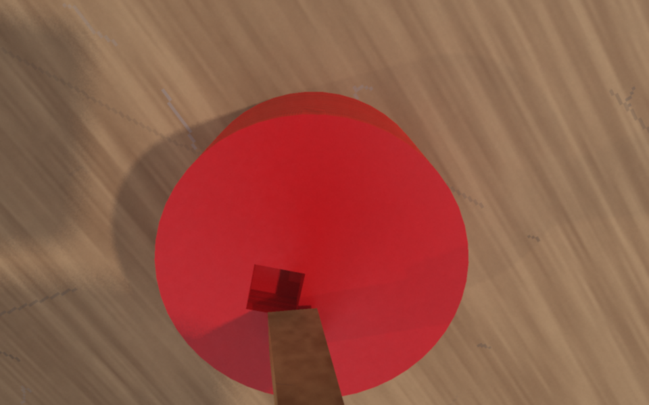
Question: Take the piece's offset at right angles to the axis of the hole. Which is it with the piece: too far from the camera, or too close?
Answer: Too far from the camera, 5.3 mm.
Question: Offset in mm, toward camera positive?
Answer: -5.3 mm
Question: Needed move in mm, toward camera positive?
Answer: 5.3 mm
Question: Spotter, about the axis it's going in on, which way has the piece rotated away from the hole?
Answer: Counterclockwise
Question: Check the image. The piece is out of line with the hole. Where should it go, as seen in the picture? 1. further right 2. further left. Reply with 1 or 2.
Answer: 2
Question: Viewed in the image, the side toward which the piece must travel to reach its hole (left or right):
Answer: Left
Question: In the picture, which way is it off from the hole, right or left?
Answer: right
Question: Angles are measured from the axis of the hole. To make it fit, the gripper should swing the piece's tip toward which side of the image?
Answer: Right
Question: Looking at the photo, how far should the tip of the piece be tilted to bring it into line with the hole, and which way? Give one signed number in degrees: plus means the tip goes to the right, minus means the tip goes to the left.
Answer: 9°
